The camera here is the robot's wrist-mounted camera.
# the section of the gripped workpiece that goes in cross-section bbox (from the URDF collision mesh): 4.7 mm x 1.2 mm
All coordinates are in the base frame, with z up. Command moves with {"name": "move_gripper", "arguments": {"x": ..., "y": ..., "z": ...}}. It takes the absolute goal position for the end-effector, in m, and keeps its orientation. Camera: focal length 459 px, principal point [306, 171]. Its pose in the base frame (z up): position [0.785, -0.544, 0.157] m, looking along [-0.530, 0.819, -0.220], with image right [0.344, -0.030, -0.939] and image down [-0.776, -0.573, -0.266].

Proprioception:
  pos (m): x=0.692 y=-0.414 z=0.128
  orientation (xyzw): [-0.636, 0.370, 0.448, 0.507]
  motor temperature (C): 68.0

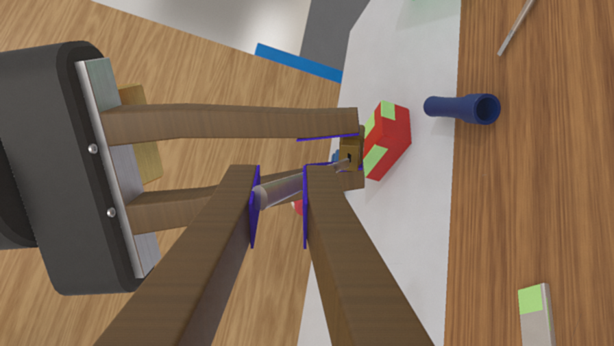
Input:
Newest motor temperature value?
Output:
68.0 C
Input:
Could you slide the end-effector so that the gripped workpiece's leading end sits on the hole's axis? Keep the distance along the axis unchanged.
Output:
{"name": "move_gripper", "arguments": {"x": 0.693, "y": -0.414, "z": 0.128}}
